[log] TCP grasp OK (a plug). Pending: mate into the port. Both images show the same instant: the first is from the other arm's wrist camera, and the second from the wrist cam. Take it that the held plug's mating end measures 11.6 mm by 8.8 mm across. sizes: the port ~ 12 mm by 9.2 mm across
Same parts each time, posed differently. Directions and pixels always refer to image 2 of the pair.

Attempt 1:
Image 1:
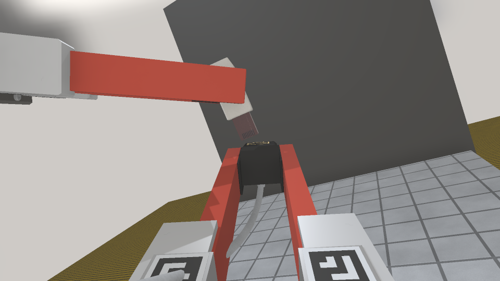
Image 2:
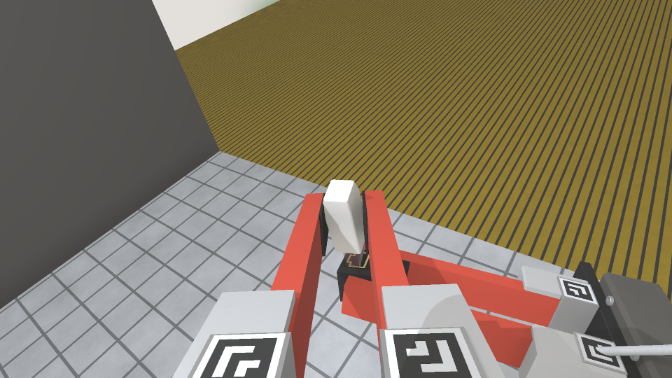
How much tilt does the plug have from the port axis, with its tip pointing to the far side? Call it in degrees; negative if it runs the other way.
18
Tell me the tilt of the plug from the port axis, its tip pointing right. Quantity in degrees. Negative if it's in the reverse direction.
5
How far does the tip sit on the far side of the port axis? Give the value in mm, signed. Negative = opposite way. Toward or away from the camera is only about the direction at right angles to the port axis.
-4.5
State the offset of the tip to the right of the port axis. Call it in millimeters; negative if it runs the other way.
-1.8
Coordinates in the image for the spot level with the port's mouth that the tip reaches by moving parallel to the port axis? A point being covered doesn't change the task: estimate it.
(356, 264)

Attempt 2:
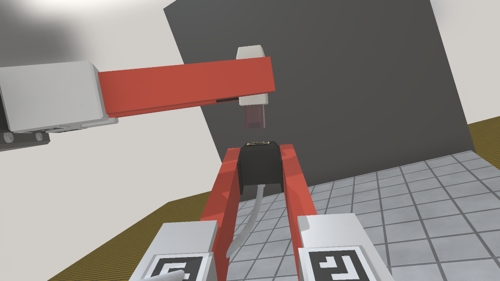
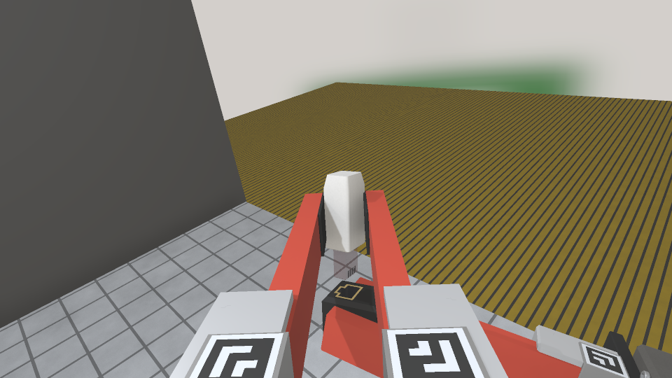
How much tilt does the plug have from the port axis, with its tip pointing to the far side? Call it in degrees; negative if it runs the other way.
-1
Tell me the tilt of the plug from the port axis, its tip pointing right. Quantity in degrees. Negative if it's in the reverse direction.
0
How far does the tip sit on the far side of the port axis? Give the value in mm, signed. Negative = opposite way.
-0.4
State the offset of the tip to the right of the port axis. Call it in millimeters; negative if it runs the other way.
-1.5
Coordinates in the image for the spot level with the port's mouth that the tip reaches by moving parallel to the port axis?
(346, 292)

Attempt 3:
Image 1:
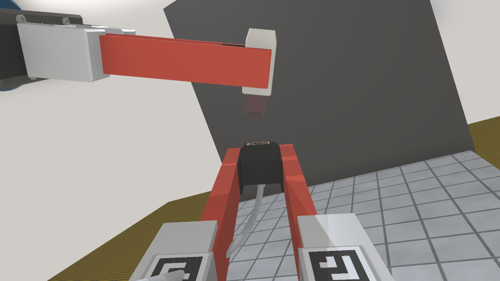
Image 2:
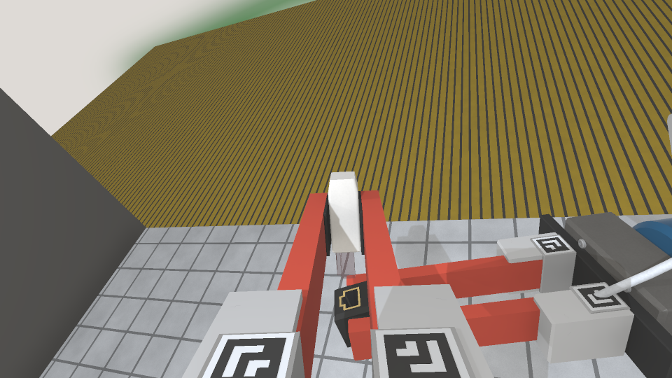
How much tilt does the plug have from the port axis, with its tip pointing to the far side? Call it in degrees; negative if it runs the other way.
-6
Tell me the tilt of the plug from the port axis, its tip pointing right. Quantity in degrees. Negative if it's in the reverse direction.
-18
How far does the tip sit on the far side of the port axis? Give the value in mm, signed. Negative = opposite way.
-1.8
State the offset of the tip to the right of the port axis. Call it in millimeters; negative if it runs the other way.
3.9
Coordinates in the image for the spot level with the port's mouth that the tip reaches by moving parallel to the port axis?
(359, 297)

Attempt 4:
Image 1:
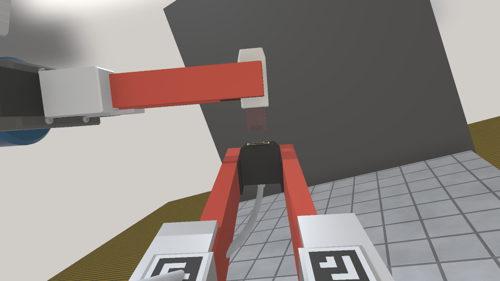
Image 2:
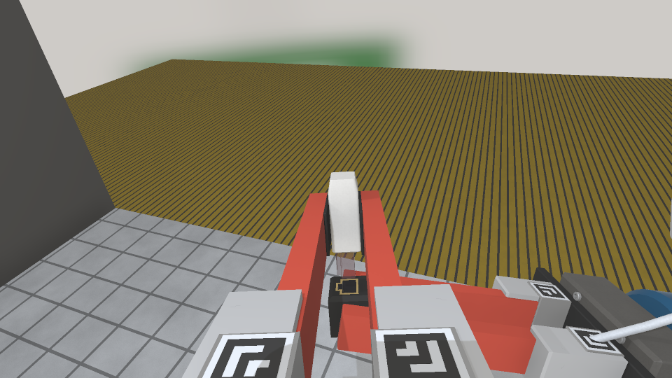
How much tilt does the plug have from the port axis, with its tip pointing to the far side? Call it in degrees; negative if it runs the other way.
0
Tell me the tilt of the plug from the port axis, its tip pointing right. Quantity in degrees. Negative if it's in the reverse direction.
0
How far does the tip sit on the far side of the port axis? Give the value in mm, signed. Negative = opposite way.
0.0
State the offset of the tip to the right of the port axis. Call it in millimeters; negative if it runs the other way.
0.0
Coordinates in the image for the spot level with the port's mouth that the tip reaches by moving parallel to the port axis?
(349, 286)

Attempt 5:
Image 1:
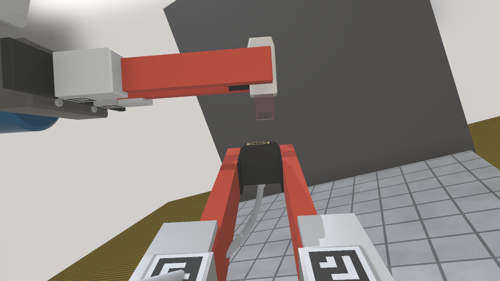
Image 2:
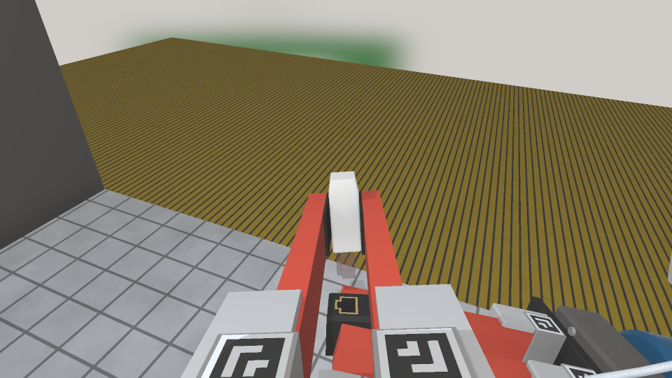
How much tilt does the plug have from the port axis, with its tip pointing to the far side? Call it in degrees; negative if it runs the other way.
0
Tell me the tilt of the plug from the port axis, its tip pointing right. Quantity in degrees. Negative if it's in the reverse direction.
5
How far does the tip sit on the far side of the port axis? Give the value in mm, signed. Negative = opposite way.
5.4
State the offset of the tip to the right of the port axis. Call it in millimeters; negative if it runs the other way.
-0.9
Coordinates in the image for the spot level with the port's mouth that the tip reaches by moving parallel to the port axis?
(347, 298)
